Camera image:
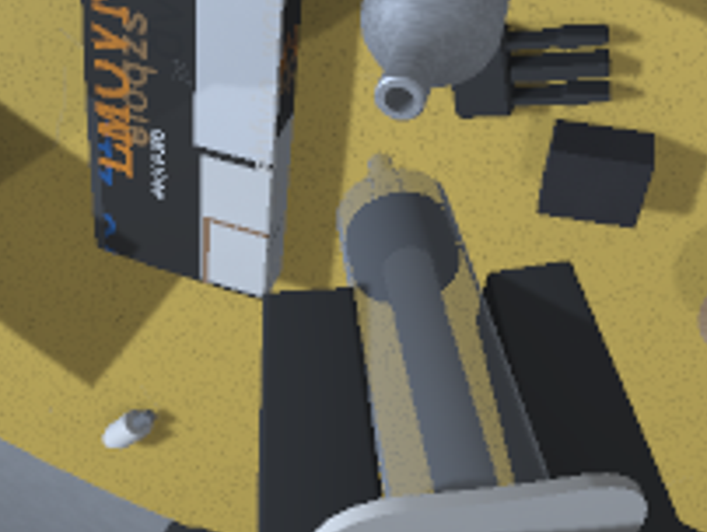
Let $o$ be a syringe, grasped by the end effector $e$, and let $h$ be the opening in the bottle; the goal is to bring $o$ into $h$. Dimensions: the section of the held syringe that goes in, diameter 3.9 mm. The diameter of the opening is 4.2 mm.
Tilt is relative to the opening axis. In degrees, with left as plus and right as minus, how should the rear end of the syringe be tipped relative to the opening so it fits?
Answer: +20°

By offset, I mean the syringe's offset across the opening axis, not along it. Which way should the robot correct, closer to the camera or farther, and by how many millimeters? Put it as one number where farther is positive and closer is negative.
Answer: -3.0 mm

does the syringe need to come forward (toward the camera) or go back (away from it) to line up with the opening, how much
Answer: forward, 3.0 mm

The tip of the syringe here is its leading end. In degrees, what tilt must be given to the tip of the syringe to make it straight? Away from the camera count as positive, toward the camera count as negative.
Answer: -10°
